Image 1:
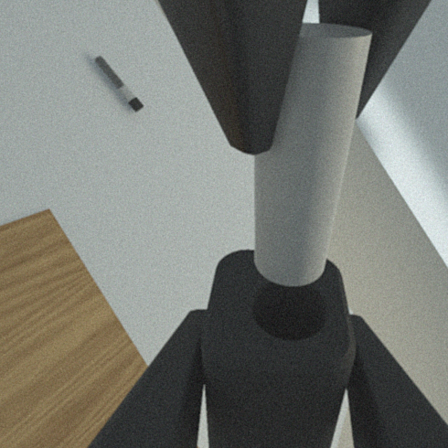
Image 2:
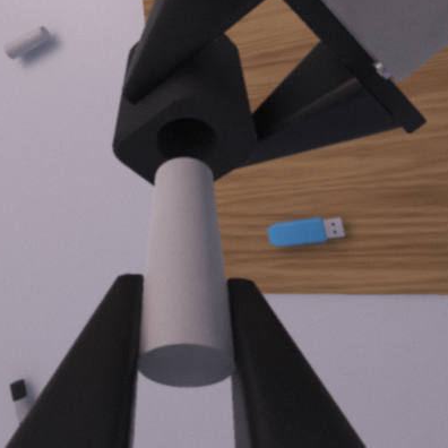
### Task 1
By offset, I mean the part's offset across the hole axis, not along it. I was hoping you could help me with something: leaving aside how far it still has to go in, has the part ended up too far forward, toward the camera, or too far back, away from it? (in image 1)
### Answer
back
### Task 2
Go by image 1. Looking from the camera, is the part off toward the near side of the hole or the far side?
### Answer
Far side
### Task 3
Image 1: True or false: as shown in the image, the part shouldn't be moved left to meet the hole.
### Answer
True
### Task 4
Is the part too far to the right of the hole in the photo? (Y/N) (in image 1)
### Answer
N
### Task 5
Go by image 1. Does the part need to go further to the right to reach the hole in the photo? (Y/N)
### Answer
Y
